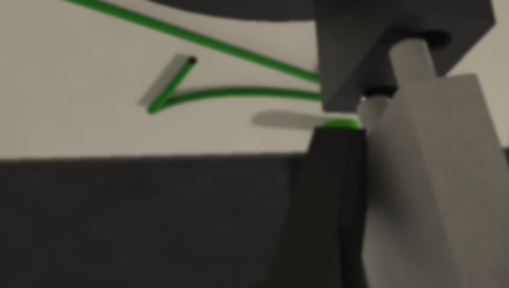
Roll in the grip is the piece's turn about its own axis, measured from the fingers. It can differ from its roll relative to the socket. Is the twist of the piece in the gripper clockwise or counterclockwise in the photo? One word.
clockwise
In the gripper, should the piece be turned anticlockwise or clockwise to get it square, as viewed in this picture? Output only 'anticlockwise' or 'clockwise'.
anticlockwise
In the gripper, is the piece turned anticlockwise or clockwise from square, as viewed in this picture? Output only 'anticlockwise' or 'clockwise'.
clockwise
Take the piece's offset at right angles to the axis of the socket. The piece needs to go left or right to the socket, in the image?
Right
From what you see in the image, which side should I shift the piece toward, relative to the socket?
The right
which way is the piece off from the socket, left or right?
left
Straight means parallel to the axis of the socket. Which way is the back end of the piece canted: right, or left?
It's canted right.
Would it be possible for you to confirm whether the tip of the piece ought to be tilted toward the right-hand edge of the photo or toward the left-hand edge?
It ought to be tilted toward the right-hand edge.
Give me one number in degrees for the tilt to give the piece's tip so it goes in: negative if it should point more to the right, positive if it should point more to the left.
-8°
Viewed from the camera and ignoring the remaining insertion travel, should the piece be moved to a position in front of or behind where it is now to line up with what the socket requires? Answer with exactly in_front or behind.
behind
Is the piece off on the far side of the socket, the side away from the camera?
No
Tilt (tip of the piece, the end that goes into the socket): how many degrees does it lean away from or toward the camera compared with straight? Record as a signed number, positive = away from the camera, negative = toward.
-2°
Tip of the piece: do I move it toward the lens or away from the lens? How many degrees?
Away from the lens, 2°
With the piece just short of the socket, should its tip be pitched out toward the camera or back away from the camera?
Back away from the camera
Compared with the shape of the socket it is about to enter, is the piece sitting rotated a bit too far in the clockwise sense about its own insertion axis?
No
